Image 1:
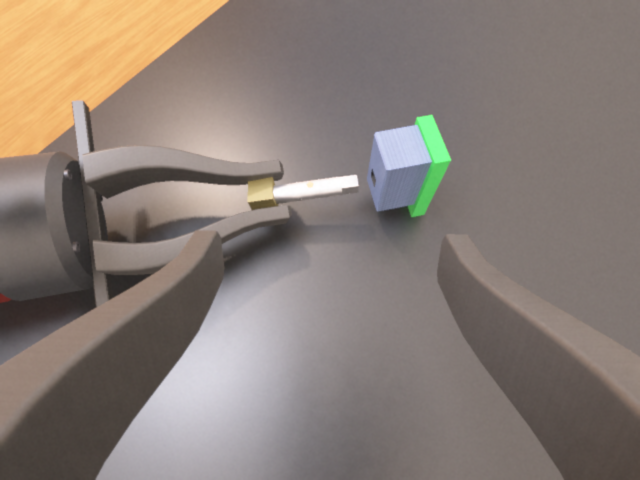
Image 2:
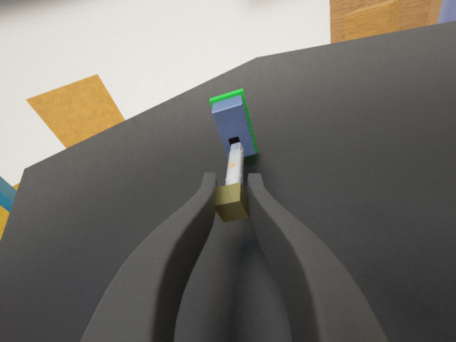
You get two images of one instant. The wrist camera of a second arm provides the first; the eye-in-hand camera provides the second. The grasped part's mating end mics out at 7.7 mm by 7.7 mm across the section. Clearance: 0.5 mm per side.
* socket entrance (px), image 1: [373, 177]
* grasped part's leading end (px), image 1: [357, 183]
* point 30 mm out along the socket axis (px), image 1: [321, 187]
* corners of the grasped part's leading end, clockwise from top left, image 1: [356, 174], [358, 185], [358, 193], [357, 182]
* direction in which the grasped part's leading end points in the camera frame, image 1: [0.99, -0.13, -0.06]
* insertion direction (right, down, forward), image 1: [0.98, -0.19, 0.08]
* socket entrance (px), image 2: [234, 142]
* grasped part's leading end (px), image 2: [237, 147]
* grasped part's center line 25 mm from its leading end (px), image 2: [235, 168]
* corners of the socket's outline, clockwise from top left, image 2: [227, 138], [238, 135], [241, 145], [230, 148]
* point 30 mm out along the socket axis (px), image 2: [235, 161]
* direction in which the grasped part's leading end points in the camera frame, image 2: [0.09, -0.66, 0.75]
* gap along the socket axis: 0.96 cm
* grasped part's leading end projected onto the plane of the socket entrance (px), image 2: [236, 141]
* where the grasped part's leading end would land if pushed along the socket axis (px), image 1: [374, 180]
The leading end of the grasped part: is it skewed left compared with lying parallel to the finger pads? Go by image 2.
no
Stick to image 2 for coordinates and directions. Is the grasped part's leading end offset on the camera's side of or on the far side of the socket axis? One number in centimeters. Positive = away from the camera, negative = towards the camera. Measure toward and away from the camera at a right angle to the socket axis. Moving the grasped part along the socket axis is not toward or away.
-0.04
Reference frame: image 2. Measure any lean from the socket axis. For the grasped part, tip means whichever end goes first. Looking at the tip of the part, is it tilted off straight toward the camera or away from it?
Toward
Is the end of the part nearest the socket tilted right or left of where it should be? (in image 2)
right
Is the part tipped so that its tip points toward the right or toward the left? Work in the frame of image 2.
Its tip points toward the right.
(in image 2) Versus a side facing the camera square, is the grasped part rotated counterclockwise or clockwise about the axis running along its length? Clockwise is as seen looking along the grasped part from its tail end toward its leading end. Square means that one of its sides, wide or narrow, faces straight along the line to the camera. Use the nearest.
counterclockwise
